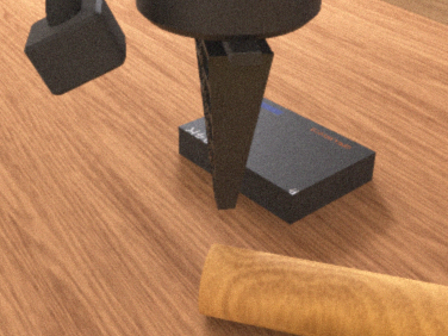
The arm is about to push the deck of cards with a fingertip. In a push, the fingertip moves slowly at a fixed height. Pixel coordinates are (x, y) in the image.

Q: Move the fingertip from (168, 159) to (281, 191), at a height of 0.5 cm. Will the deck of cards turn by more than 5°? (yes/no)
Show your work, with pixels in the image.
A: In the image, it goes mostly right.
The center of mass is at (273, 152). Projected to the push's height, it's at (272, 160).
The push's line passes below the center of mass.
Pushing right, below the center of mass, turns it counterclockwise.
Answer: yes
